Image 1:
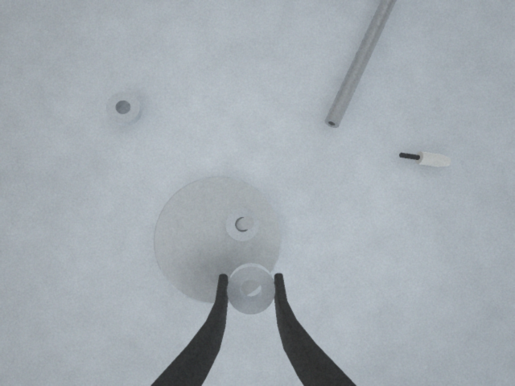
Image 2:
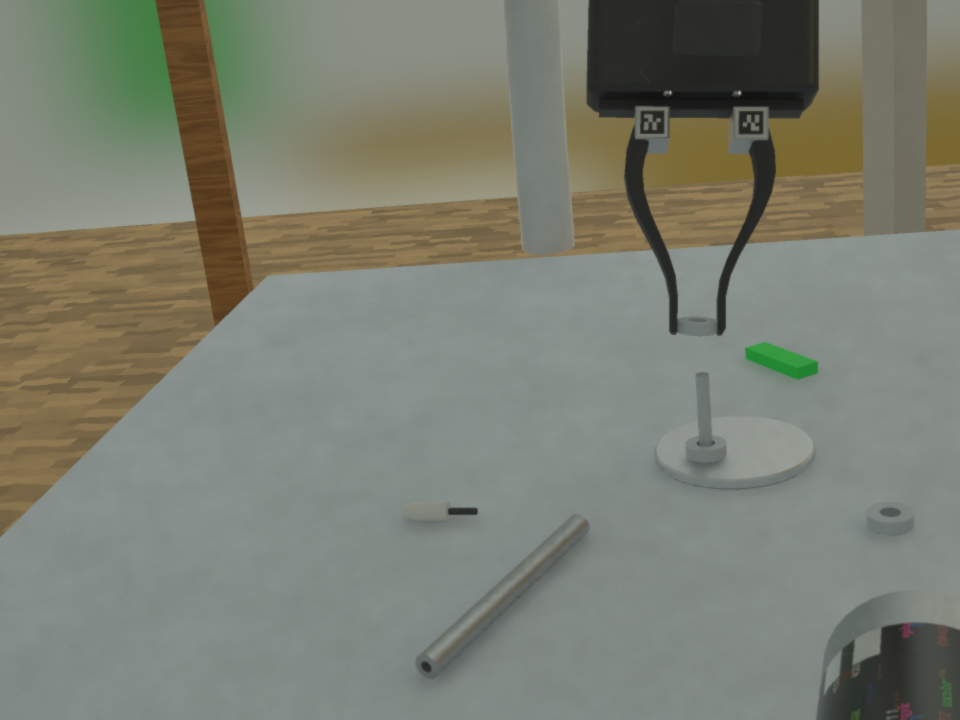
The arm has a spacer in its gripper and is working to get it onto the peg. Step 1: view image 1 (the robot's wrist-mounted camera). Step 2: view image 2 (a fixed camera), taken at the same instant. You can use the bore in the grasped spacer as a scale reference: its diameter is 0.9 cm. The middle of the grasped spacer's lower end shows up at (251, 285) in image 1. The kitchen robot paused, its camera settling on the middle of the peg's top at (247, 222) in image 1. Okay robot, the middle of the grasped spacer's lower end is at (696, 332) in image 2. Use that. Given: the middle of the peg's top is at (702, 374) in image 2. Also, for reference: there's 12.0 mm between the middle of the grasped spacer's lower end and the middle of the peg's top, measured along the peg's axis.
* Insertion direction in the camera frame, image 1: [-0.12, 0.12, 0.99]
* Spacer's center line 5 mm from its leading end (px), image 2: (697, 322)
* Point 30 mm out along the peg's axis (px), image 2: (699, 315)
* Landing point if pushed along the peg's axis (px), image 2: (698, 355)
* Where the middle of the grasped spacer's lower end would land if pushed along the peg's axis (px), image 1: (248, 281)

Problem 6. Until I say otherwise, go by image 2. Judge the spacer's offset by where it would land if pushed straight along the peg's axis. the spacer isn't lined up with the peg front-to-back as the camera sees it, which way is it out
back, away from the camera

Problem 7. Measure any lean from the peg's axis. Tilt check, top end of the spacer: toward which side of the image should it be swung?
Left

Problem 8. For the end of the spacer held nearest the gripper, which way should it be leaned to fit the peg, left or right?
left

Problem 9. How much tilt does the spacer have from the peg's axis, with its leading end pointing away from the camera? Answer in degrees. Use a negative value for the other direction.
-8

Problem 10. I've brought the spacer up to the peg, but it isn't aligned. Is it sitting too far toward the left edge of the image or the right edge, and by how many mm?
The left edge, 1.5 mm

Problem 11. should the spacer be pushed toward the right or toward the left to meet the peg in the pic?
toward the right

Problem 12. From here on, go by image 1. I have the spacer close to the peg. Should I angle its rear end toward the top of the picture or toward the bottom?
Top
